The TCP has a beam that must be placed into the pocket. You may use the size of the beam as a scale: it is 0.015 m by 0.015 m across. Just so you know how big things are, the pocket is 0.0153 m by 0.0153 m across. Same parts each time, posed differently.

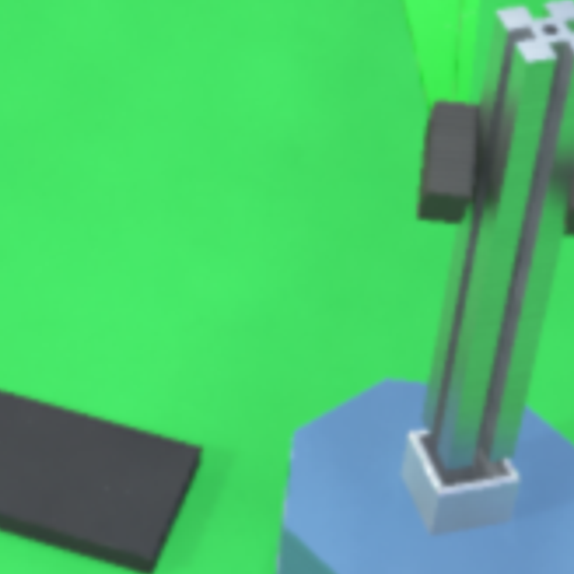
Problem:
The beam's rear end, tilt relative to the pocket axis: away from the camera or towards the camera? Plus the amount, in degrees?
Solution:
Towards, 0.1°

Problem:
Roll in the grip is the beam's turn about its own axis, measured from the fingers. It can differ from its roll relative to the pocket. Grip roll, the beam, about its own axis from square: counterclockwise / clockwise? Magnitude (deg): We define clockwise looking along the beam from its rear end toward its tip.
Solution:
Counterclockwise, 22.7°
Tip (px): (467, 438)
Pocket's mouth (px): (464, 455)
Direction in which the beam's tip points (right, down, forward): [0.02, 0.71, 0.70]

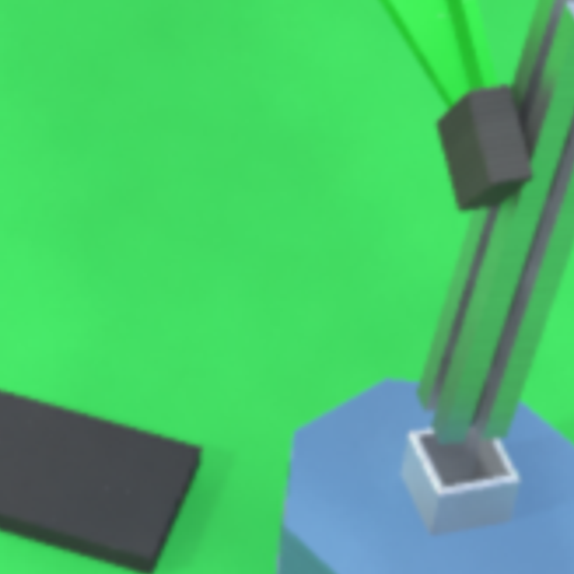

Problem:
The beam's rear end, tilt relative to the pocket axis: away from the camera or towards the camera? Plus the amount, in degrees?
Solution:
Away, 2.8°

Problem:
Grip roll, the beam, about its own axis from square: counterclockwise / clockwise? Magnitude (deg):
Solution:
Clockwise, 1.9°
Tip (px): (460, 415)
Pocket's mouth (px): (464, 455)
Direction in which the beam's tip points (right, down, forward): [-0.07, 0.72, 0.69]

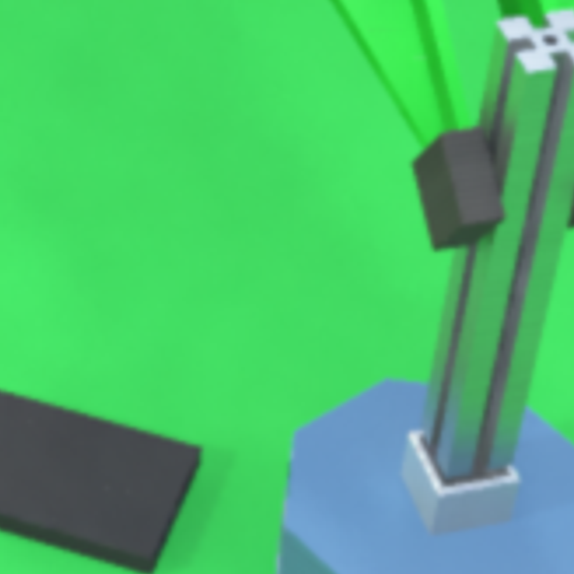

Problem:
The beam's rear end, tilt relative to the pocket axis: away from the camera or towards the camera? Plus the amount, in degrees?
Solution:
0.0°

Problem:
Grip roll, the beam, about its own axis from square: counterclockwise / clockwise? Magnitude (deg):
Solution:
0.0°
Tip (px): (465, 446)
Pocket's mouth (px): (464, 455)
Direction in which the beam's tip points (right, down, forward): [0.02, 0.71, 0.70]

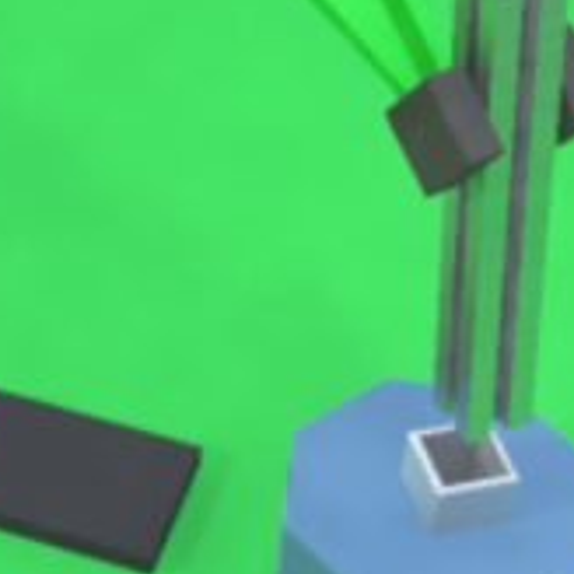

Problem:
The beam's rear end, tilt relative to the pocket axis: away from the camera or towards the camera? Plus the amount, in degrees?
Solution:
Away, 4.6°

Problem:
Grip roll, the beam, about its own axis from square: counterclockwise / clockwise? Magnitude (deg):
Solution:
Clockwise, 8.5°
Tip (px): (481, 411)
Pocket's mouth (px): (464, 455)
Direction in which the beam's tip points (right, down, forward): [0.09, 0.78, 0.62]

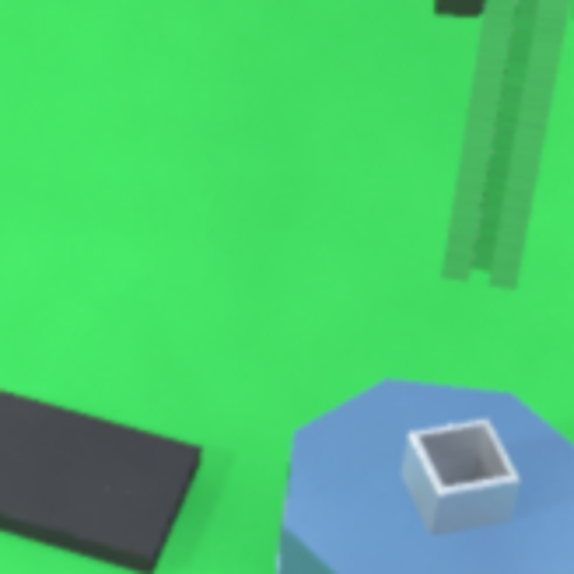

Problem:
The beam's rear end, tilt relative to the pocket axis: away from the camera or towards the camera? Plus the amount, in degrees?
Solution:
Towards, 0.6°
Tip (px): (483, 258)
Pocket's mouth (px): (464, 455)
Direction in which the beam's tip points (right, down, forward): [0.04, 0.71, 0.71]

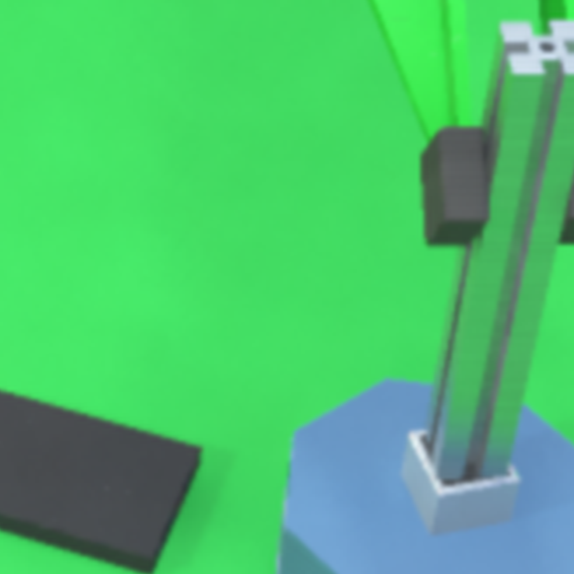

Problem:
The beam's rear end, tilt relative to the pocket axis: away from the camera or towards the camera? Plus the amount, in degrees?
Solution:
Away, 0.1°

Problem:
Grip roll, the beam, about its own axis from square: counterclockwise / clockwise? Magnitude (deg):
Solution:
0.0°
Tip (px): (465, 452)
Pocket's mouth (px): (464, 455)
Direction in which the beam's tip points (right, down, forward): [0.02, 0.71, 0.70]

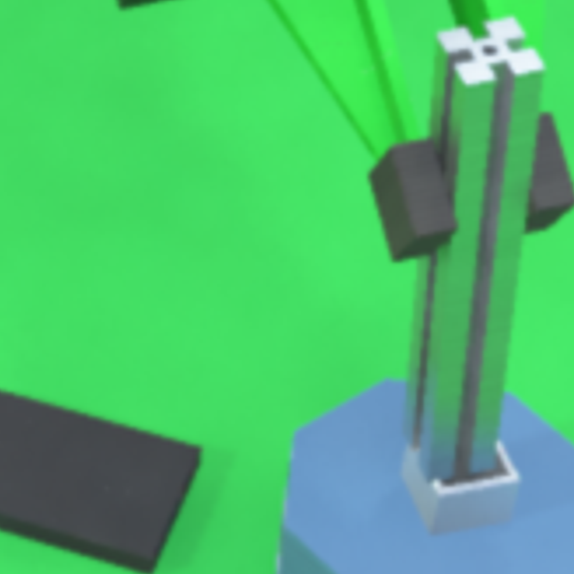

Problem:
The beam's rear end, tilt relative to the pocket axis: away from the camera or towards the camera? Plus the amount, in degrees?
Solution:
Towards, 1.7°

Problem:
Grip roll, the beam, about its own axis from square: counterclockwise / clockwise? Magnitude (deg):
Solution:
0.0°
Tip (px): (448, 450)
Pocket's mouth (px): (464, 455)
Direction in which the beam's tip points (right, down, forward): [0.09, 0.70, 0.71]

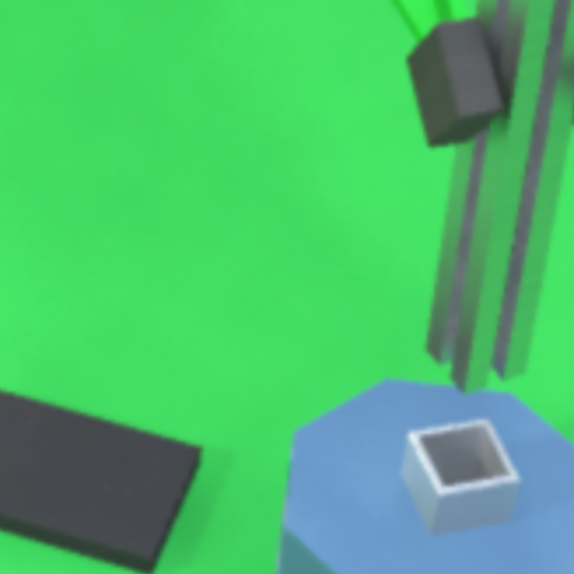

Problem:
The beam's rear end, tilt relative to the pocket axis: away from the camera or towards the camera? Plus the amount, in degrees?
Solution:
Away, 1.0°

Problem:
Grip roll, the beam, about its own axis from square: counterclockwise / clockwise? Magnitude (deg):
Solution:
Counterclockwise, 11.3°
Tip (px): (475, 361)
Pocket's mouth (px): (464, 455)
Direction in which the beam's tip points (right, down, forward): [0.04, 0.73, 0.69]
